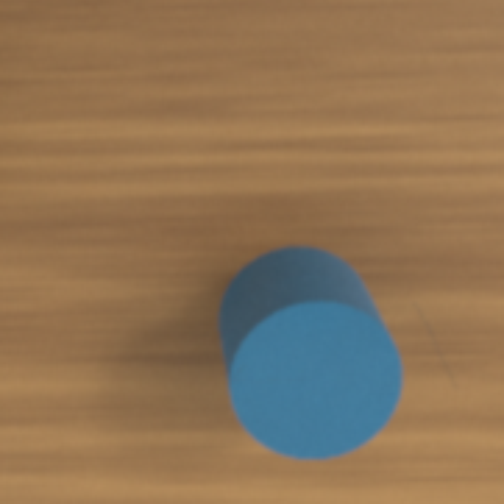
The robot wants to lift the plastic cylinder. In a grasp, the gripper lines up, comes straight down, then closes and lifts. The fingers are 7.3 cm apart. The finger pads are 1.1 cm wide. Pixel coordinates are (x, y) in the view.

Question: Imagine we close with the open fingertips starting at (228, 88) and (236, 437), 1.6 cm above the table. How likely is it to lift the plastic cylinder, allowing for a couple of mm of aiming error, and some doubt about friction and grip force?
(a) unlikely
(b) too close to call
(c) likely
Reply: b
